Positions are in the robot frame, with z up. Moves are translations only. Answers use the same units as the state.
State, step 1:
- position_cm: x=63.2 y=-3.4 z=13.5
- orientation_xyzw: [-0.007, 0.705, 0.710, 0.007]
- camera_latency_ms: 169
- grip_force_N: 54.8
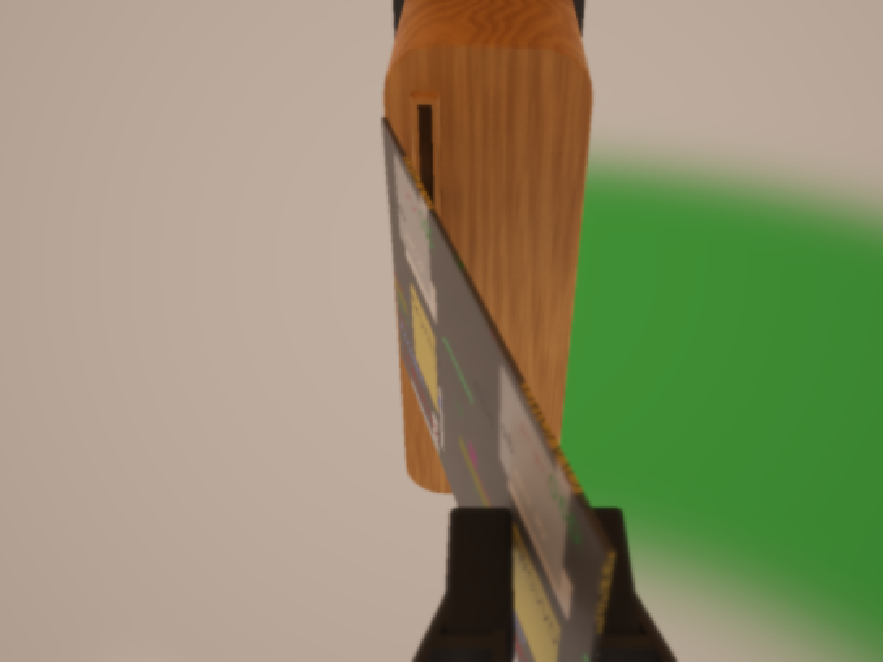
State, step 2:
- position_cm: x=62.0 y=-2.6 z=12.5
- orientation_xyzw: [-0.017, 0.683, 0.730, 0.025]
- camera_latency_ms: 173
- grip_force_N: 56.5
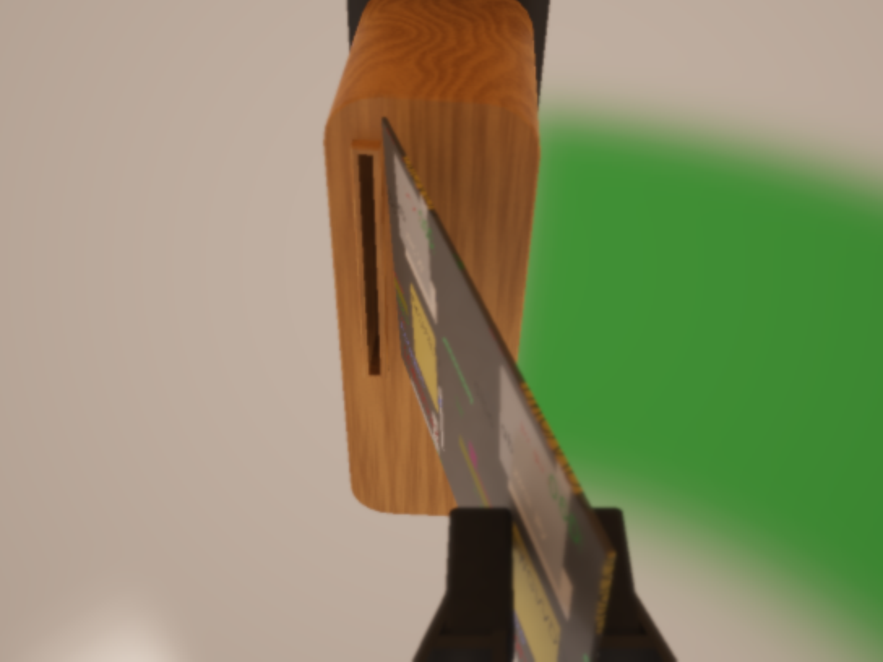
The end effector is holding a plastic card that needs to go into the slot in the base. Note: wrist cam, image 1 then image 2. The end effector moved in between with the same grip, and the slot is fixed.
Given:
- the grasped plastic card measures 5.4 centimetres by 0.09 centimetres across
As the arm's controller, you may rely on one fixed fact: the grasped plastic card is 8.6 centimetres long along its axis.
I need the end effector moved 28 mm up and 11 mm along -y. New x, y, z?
x=62.0 y=-3.7 z=15.3

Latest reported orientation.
[-0.017, 0.683, 0.730, 0.025]

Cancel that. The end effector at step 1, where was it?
x=63.2 y=-3.4 z=13.5
